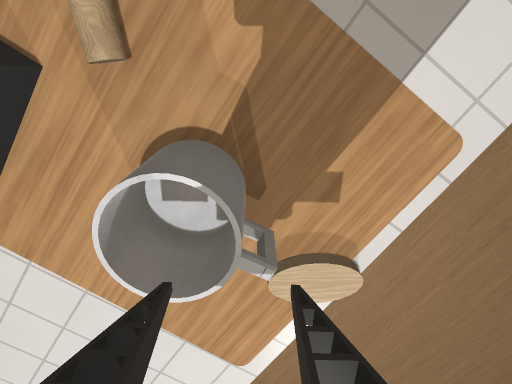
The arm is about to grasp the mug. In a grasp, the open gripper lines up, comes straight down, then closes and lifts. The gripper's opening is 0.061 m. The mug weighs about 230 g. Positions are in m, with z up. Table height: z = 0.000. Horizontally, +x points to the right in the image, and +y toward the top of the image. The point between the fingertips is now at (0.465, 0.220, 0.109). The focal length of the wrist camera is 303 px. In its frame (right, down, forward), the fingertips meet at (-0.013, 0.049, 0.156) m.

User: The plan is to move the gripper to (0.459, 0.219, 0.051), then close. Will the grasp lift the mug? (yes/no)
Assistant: yes

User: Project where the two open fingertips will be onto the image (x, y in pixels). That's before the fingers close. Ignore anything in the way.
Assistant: (184, 231) and (272, 233)

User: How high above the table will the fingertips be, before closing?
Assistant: 0.051 m

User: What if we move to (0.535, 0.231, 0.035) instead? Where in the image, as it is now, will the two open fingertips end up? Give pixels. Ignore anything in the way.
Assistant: (292, 206) and (376, 208)

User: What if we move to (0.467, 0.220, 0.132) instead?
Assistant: (162, 321) and (299, 324)
